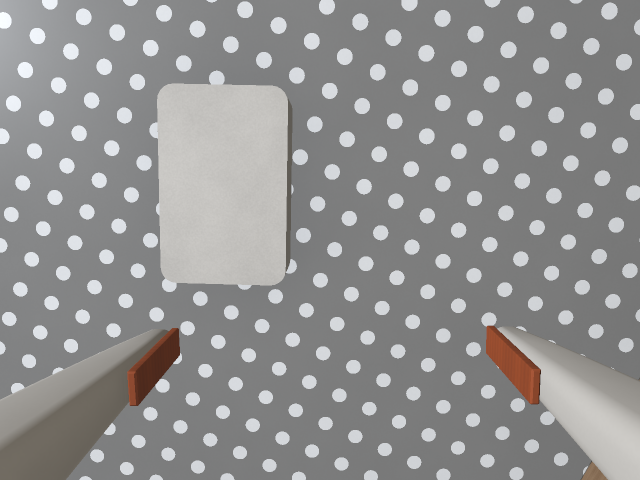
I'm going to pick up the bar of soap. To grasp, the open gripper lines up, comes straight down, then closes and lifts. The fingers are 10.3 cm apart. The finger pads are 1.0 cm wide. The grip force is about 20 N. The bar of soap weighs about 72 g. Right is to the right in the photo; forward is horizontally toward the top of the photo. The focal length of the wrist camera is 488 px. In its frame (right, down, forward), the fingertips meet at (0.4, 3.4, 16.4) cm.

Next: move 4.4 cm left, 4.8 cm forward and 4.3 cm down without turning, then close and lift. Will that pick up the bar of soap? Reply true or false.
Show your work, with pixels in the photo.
Open fingertips: (101, 192) and (350, 189)
Their height above the table: 1.4 cm
Way in: clear.
The fingers overlap it by 0.9 cm from their tips.
Width at the pads: 5.0 cm
Once gripped, the pads press on it head-on.
Weight: about 72 g
Center of mass: (228, 186), 0.2 cm horizontally from the middle of where it's gripped
The pads can hold that.
Answer: true

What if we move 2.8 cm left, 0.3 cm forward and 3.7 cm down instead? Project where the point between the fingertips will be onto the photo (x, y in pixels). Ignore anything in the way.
(264, 303)

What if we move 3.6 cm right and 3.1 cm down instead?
(422, 314)

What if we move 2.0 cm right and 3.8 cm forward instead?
(393, 227)

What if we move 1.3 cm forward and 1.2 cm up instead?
(332, 314)

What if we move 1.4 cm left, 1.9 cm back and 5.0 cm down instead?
(299, 342)

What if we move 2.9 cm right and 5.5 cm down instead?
(397, 299)

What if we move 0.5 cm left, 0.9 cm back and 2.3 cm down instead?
(317, 342)
